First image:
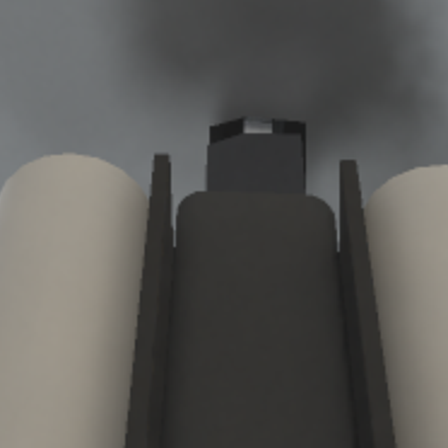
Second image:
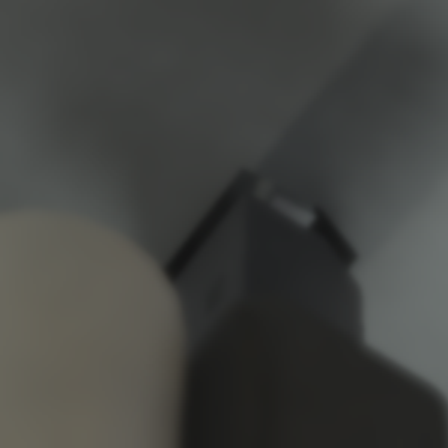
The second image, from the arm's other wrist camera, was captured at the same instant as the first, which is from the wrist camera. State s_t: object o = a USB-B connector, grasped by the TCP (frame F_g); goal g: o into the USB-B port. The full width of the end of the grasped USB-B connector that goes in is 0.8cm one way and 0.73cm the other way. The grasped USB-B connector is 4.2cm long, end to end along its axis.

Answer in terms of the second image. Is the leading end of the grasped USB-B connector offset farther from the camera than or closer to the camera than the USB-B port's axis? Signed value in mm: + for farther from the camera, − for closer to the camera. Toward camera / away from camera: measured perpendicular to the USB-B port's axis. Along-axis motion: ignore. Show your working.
The second image: tip at (262, 289), USB-B port at (258, 266)
The first image: tip at (254, 175), USB-B port at (257, 163)
Let g be the gap along the axis, d the offset away from the second image's camera, and s the offset to the right in the second image
s ≈ 0.0 mm
In the second image it looks 1.1 mm out along the axis: 0.62 g + 0.78 d = 1.1
In the first image it looks 1.0 mm out along the axis: 0.57 g - 0.51 d + 0.64 s = 1.0
Solving: g = 1.8 mm, d = 0.0 mm
Final answer: 0.0
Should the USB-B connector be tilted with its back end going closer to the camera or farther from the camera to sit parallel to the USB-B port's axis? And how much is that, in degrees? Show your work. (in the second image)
If it were straight, the USB-B connector would be seen about 39° from end-on
It's seen about 34° from end-on
Its back end leans 39 - 34 = 5° closer to the camera, so its tip points farther from the camera
Final answer: Farther, 5 degrees
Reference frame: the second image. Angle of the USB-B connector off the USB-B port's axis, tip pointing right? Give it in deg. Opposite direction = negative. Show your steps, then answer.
Tip at (262, 289)
10 mm back along its center line: (259, 429)
If it were straight, that would be at (283, 443)
The difference has a component of 21.8 px left
At about 23.76 px/mm, that's 21.8 / 23.76 = 0.9 mm
Its back end leans asin(0.9 / 10) = 5° that way, so its tip points right
Final answer: 5
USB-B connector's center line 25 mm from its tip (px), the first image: (258, 419)
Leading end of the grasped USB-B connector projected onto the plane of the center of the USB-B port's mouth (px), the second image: (259, 266)
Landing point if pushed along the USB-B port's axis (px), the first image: (256, 163)
